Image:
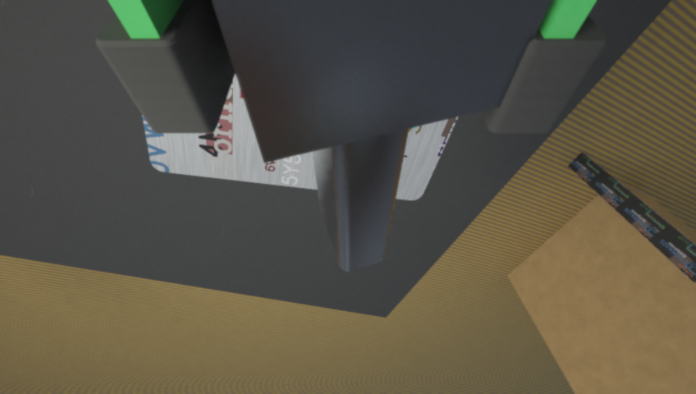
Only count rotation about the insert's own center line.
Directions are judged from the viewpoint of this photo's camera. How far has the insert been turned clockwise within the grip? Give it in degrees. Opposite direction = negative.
-19
